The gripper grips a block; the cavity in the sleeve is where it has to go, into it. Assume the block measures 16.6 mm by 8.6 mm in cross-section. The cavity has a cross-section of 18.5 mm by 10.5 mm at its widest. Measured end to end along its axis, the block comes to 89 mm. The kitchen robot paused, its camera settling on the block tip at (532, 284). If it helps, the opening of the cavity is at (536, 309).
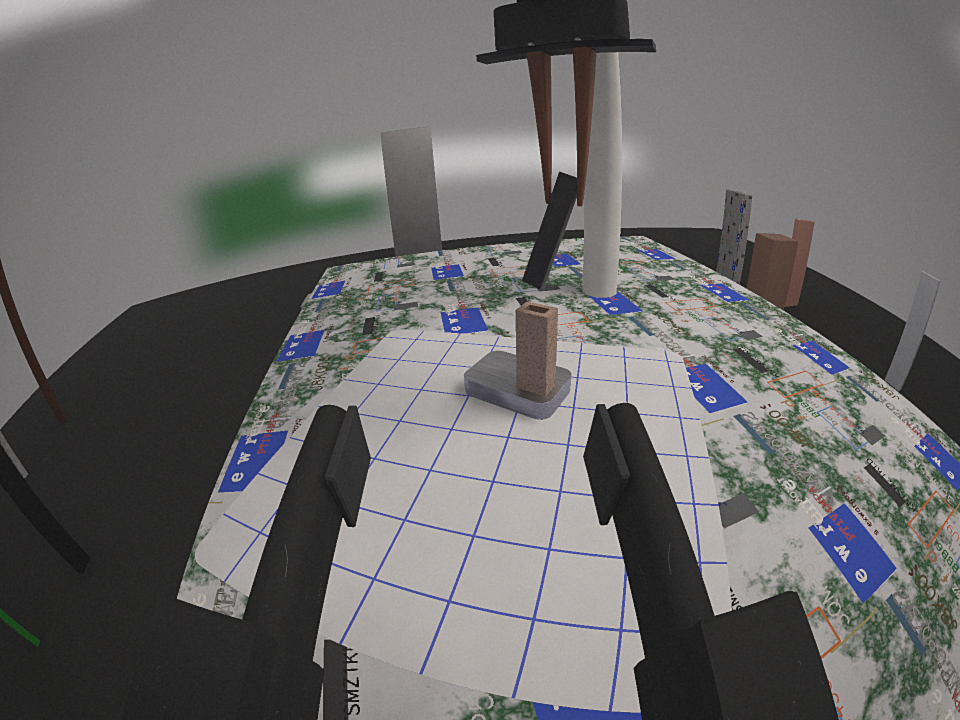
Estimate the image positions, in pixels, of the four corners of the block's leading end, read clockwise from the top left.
(521, 280), (526, 279), (544, 288), (539, 289)
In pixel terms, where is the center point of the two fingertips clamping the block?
(564, 204)
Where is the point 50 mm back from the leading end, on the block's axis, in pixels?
(554, 224)
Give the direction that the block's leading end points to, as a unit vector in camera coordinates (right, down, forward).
[-0.27, 0.83, 0.49]
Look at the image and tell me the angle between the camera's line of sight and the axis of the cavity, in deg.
66°
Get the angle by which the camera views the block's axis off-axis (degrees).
73°
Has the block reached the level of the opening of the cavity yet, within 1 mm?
no
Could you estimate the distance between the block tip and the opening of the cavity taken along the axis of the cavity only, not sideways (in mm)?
21.0 mm
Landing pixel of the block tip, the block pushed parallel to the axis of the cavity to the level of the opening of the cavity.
(533, 309)
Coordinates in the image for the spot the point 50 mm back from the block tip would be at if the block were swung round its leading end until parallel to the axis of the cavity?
(531, 221)
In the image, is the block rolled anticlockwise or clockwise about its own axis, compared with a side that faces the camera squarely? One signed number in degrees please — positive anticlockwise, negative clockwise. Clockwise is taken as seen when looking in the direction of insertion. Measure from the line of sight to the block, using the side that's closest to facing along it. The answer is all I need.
-20
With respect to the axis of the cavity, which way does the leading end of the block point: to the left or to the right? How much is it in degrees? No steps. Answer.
left, 19°
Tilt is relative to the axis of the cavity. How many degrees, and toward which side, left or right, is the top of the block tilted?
19 degrees, right
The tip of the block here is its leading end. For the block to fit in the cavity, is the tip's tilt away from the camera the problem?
No
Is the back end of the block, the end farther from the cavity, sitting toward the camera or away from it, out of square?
Away from it
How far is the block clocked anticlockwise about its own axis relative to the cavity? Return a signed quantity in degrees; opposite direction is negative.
1
